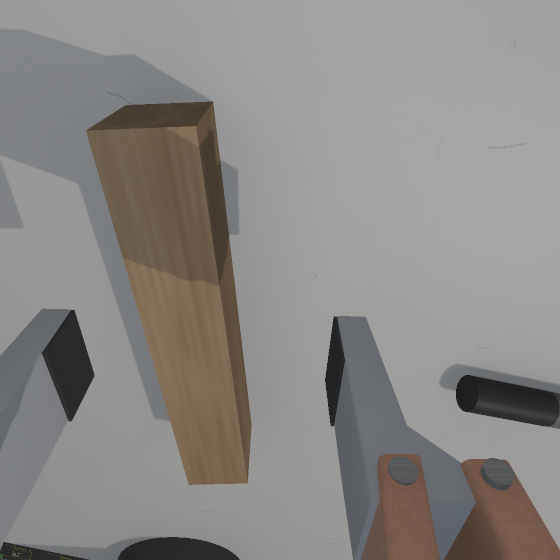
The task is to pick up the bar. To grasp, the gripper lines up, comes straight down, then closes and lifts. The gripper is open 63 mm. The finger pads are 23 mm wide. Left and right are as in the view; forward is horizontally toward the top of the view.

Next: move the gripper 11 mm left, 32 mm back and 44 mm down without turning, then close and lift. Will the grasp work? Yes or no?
Yes
